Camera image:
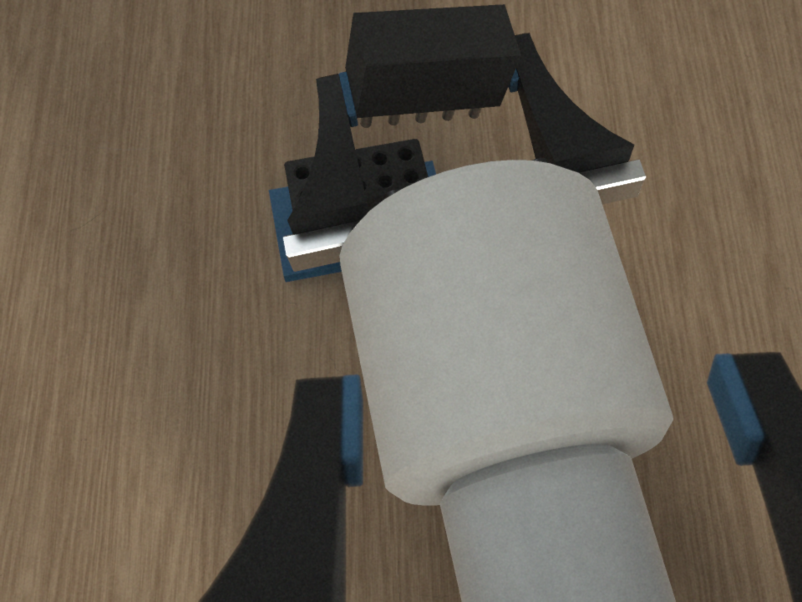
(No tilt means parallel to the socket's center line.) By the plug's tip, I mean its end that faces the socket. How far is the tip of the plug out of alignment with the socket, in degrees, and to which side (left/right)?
9 degrees, left
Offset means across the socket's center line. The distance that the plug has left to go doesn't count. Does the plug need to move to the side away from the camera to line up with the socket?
No
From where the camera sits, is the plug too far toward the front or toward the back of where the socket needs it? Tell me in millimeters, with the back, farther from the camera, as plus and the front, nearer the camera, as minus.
+10 mm
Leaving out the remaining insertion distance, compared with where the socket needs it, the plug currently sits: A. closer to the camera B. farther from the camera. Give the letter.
B
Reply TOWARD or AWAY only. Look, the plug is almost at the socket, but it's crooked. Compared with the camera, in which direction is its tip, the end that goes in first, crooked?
TOWARD
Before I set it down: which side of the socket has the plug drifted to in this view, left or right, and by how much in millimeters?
Right, 18 millimeters
